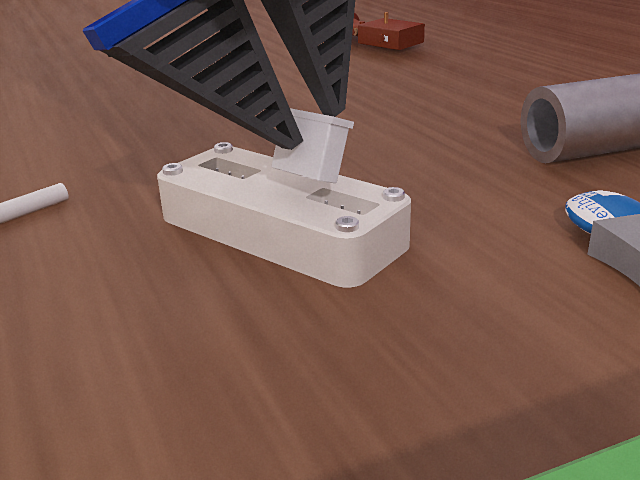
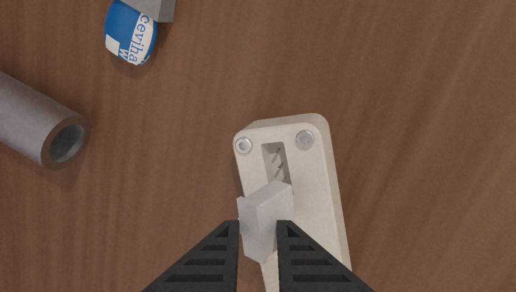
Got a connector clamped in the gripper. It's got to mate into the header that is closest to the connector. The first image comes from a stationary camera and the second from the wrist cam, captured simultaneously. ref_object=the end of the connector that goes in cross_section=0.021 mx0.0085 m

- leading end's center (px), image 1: (303, 175)
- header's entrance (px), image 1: (342, 200)
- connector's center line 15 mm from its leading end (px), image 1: (313, 126)
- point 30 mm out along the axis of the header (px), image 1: (340, 102)
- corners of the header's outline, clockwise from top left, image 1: (304, 197), (322, 187), (381, 204), (363, 215)
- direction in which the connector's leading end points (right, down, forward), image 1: [-0.22, 0.97, 0.14]
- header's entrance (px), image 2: (277, 170)
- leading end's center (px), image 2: (285, 207)
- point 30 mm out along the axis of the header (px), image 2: (248, 206)
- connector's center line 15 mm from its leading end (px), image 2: (257, 227)
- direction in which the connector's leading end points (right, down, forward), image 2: [0.68, -0.33, 0.66]
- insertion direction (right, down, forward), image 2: [0.34, -0.30, 0.89]
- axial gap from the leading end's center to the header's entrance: 6.1 mm
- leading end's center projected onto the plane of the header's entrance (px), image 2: (289, 200)
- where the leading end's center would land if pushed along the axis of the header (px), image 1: (304, 194)

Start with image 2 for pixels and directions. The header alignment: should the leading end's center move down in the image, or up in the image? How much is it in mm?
up, 11.7 mm

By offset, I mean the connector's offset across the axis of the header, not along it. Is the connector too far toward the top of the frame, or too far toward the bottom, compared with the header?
Too far toward the bottom

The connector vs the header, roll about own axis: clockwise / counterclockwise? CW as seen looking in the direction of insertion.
clockwise

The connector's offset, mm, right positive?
5.2 mm

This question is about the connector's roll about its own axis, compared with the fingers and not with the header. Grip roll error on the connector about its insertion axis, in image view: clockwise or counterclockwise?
counterclockwise

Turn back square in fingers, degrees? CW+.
+8°

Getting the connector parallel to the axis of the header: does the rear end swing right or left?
right

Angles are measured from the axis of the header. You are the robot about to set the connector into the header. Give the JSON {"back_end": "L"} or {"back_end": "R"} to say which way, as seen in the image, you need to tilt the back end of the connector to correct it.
{"back_end": "R"}

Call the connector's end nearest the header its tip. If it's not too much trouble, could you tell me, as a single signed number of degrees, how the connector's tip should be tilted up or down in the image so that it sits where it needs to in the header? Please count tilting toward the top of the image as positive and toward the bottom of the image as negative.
-6°
